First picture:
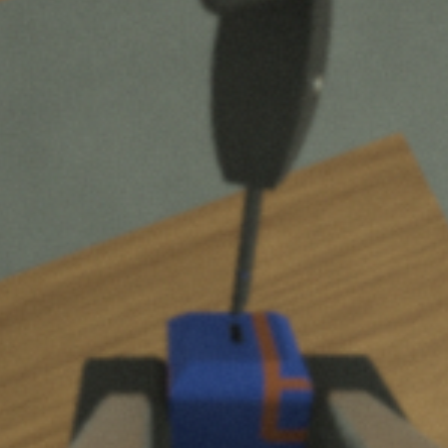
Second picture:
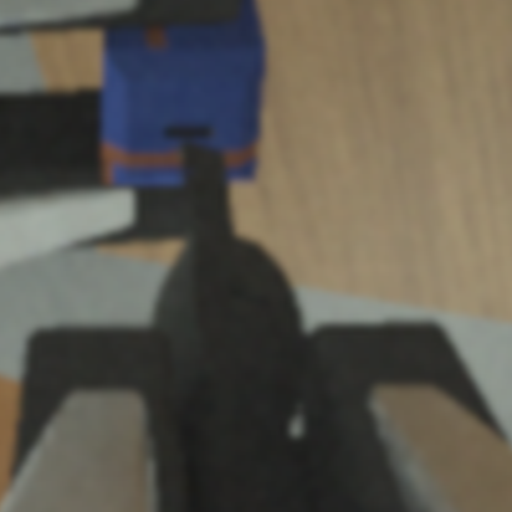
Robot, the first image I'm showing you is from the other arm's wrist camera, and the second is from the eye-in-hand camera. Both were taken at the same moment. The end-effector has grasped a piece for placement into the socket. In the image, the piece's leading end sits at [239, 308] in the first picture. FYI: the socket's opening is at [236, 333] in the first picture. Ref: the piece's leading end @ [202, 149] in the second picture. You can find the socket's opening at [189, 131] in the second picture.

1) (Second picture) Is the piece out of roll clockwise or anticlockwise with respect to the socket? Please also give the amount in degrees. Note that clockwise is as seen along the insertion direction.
22.8° clockwise

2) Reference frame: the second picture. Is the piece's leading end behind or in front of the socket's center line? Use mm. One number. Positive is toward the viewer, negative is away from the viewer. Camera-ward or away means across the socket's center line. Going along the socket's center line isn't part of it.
-0.5

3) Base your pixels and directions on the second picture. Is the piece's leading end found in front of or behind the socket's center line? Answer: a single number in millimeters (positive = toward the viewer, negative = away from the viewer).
-0.5

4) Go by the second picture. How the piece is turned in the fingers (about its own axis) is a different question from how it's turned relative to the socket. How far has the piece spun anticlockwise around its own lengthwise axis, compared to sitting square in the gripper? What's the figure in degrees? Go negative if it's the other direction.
-22.8

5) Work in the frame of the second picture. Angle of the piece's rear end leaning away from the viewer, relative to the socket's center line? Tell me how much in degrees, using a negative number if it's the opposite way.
3.6
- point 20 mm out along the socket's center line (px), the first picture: [246, 162]
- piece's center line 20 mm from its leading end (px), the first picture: [262, 132]
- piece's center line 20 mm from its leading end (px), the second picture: [218, 290]
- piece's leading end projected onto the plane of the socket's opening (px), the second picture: [200, 135]
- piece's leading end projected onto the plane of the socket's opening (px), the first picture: [238, 328]
